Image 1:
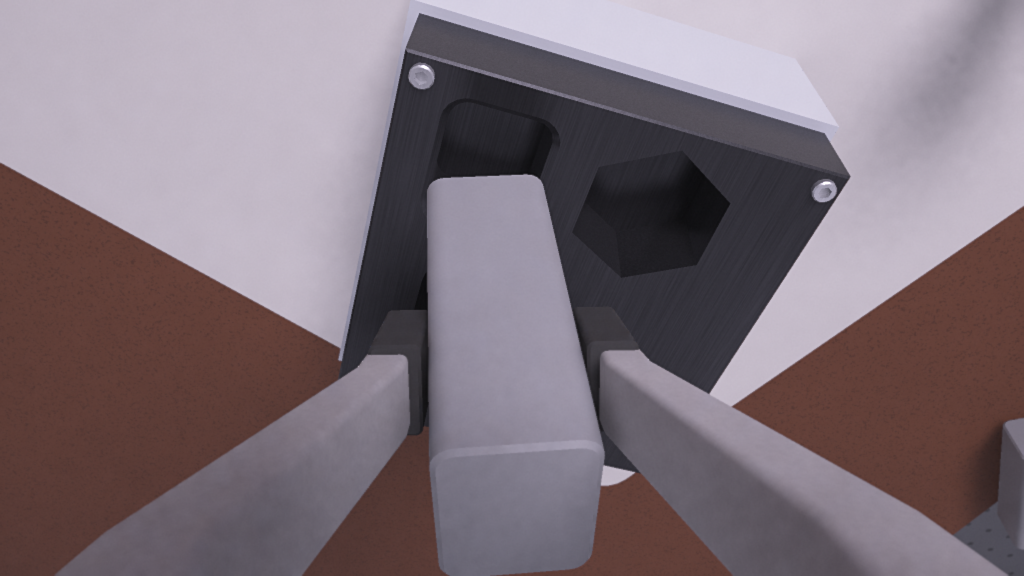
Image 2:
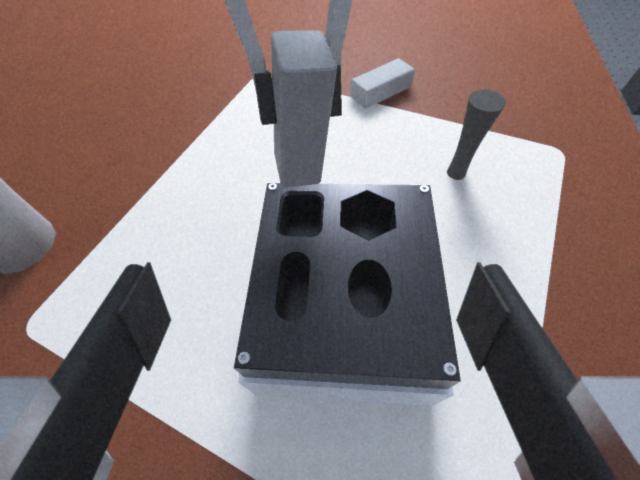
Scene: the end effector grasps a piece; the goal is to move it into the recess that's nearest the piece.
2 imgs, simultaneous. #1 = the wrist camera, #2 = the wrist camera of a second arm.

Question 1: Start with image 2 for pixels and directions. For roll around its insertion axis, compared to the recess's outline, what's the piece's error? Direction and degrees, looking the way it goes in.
Counterclockwise 16°
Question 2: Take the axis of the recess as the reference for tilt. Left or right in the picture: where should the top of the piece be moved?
Left
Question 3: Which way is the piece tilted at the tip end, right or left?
Left
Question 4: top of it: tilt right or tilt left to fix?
left
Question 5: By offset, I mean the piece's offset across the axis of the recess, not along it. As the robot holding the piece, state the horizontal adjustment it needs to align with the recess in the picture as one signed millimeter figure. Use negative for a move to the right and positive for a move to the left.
+1.8 mm
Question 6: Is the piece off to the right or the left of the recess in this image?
The right
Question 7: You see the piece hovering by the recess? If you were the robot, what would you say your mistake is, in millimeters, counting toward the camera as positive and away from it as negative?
-6.6 mm
